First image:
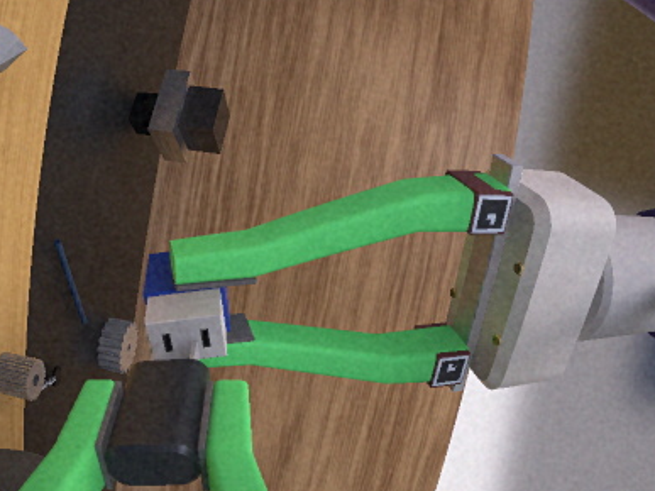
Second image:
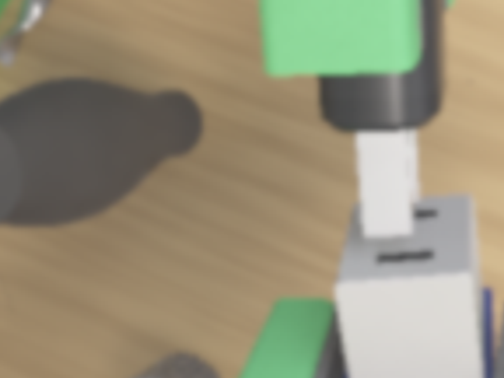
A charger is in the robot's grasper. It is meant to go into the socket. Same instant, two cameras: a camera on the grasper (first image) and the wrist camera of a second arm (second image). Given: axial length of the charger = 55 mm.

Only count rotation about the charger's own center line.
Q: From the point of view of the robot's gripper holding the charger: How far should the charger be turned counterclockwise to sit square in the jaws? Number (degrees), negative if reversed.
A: -3.5
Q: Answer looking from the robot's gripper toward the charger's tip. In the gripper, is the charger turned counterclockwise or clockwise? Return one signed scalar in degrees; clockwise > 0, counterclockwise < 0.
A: -3.5
